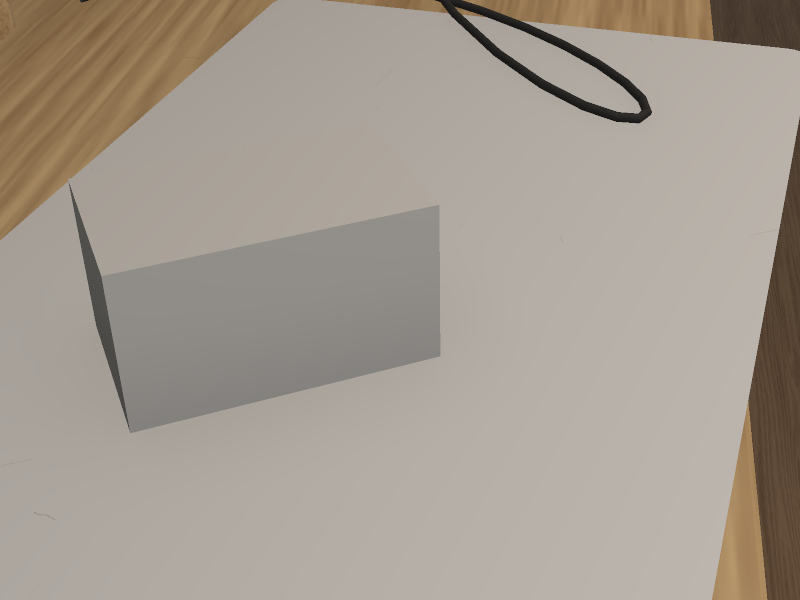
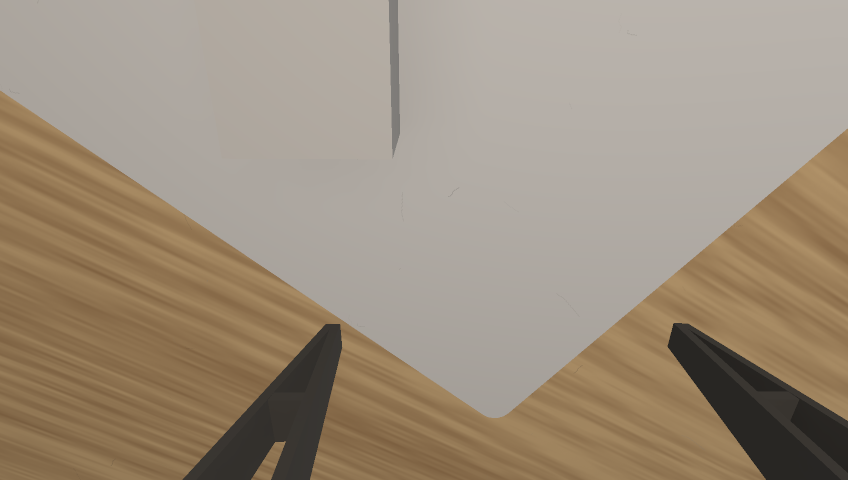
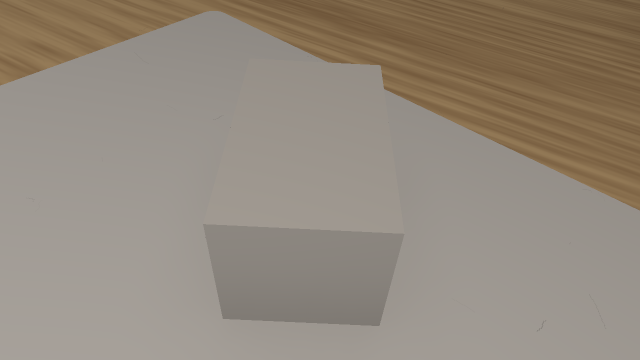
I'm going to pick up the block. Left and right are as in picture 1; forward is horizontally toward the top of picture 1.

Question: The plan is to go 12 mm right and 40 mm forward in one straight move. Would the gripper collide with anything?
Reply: No
